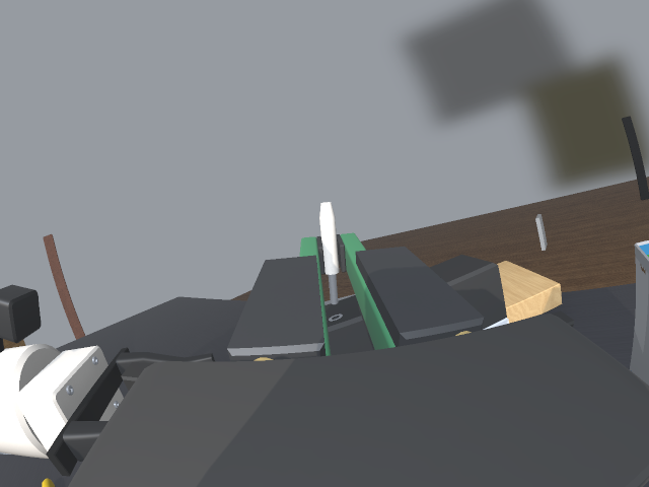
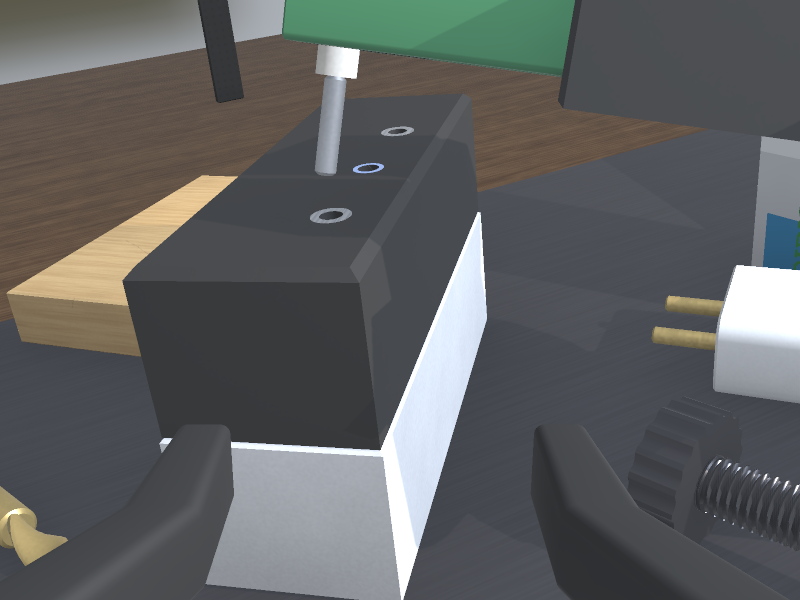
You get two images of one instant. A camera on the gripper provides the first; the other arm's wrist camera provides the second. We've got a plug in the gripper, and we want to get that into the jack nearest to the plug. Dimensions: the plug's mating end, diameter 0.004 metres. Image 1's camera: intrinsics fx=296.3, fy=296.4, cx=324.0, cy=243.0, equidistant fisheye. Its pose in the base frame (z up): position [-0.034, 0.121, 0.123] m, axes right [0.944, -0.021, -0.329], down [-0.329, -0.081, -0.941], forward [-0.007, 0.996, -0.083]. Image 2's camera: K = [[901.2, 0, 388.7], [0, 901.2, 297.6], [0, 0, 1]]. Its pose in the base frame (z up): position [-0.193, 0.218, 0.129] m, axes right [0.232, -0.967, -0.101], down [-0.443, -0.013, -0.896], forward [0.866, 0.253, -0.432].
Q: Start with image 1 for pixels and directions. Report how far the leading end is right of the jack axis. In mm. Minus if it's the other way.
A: 2.0
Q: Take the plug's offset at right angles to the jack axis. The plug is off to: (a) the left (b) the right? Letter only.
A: b
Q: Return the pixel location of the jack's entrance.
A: [335, 317]
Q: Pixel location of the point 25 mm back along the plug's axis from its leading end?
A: [330, 259]
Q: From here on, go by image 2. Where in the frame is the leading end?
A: [325, 174]
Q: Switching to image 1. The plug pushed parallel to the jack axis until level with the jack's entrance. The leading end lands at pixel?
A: [338, 315]
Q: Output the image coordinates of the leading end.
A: [334, 303]
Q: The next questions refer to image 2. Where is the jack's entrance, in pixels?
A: [330, 215]
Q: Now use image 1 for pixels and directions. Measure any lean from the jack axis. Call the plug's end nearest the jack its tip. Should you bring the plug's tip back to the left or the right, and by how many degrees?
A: The right, 13°
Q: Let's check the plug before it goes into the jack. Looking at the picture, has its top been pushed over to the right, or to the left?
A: Right
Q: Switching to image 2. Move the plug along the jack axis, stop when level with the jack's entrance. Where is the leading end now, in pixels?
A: [330, 211]
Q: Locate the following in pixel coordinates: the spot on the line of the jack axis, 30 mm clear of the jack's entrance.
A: [308, 53]
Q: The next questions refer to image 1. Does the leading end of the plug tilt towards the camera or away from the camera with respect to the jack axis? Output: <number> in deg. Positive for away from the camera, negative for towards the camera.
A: 11
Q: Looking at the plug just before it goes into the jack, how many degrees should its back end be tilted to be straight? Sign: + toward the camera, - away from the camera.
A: -11°
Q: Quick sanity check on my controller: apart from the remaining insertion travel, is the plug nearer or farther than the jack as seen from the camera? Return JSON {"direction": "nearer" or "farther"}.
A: {"direction": "farther"}
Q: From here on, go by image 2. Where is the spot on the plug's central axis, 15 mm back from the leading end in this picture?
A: [334, 92]
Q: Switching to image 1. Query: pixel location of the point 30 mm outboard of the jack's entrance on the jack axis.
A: [316, 265]
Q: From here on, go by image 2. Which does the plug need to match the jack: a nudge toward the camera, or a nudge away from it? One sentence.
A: It needs a nudge toward the camera.
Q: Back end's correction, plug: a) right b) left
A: b
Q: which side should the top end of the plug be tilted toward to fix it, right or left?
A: left
